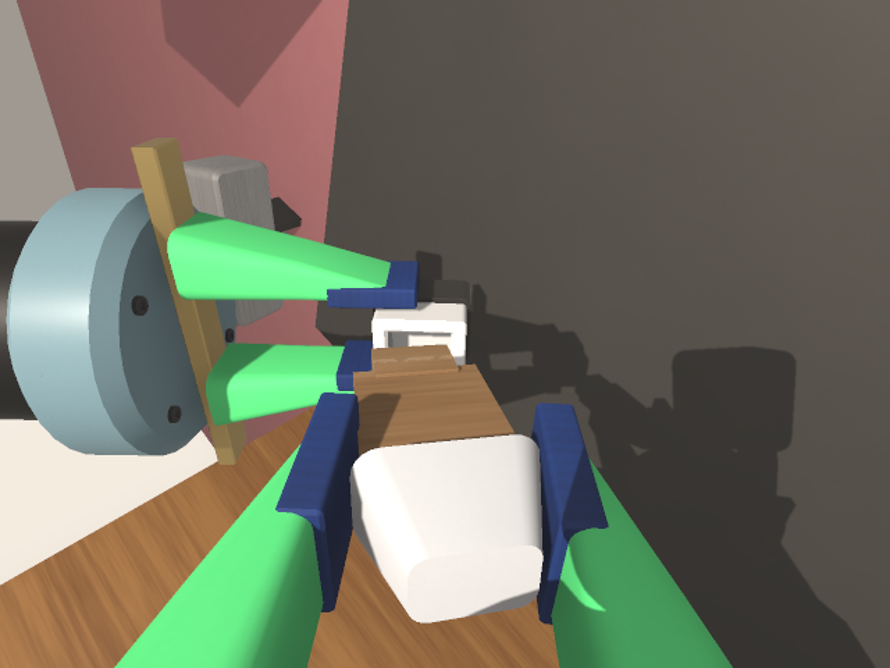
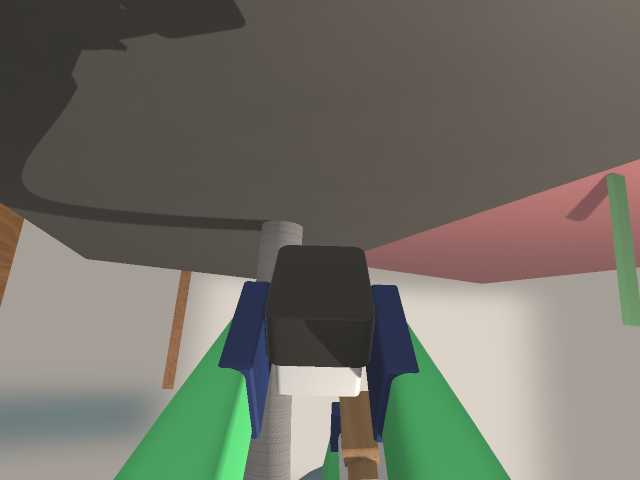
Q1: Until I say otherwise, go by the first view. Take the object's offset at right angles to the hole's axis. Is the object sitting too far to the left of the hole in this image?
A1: Yes

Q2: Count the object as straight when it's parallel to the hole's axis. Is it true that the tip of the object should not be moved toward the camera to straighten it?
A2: No

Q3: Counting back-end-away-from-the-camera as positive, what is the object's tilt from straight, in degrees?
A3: -9.7 degrees

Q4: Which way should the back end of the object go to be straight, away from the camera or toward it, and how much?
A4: Away from the camera, 9.7 degrees.

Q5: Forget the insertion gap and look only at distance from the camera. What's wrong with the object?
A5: Too close to the camera.

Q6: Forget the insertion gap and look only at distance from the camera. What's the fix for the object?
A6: Move it away from the camera.

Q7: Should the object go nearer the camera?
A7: No

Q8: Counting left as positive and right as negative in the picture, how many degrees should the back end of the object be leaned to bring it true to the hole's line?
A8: 11.9°

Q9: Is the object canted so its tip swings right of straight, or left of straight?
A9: Left
